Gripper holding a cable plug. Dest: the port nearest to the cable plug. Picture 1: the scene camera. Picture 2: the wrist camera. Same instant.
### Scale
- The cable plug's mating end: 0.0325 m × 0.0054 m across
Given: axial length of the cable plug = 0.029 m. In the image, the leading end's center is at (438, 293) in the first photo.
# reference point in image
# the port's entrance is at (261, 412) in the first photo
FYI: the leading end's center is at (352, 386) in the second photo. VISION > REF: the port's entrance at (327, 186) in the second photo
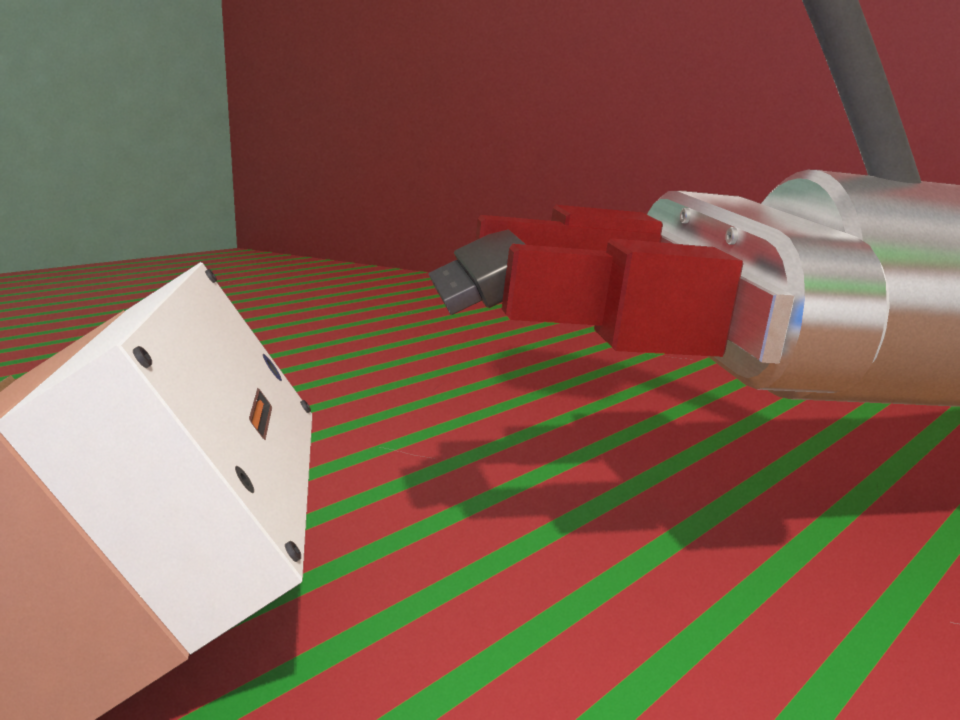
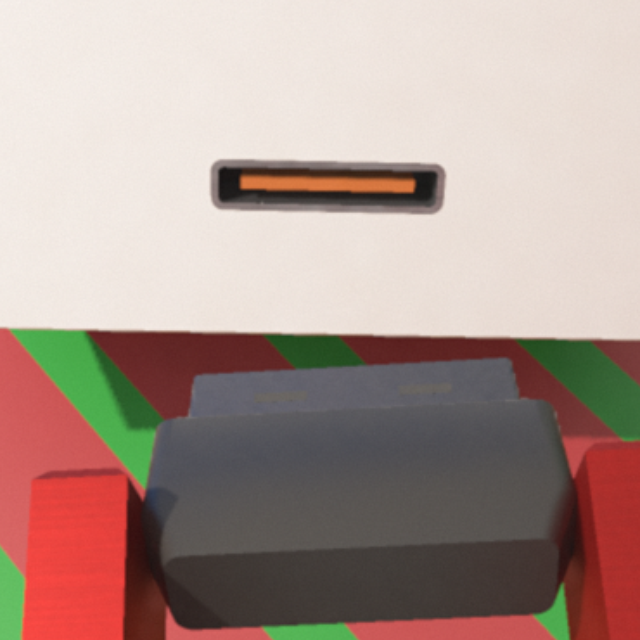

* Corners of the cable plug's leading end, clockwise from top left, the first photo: (427, 272), (443, 299), (451, 316), (434, 287)
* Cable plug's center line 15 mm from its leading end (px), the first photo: (484, 271)
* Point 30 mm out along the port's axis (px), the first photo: (346, 357)
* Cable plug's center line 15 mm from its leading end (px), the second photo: (356, 481)
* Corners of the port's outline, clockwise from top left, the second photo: (217, 166), (438, 170), (435, 207), (218, 202)
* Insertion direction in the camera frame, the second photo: [0.00, -0.48, 0.87]
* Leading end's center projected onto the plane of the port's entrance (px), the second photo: (336, 182)
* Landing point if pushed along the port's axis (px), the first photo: (259, 409)
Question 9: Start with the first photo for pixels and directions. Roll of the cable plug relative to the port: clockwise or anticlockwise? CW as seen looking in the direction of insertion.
Anticlockwise
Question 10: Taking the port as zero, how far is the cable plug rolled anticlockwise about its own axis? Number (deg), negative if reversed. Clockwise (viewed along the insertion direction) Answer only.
5
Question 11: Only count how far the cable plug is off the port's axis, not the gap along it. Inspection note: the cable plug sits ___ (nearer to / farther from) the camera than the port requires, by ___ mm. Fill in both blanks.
Farther from, 1.1 mm
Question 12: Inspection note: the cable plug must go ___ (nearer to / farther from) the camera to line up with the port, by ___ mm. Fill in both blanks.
Nearer to, 1.1 mm
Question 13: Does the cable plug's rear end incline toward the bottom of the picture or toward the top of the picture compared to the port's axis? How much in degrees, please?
7 deg down
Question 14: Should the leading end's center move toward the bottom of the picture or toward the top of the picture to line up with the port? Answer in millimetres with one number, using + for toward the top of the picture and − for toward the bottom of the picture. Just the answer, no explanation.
-1.0
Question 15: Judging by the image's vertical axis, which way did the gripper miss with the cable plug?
Up
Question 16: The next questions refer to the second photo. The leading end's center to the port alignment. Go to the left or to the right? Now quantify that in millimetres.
1.3 mm left
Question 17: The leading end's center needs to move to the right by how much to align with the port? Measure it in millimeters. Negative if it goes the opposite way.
-1.3
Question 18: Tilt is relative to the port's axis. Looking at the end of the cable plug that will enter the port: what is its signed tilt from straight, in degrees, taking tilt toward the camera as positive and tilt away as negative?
7°
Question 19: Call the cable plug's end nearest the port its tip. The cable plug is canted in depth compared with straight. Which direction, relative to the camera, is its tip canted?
Toward the camera
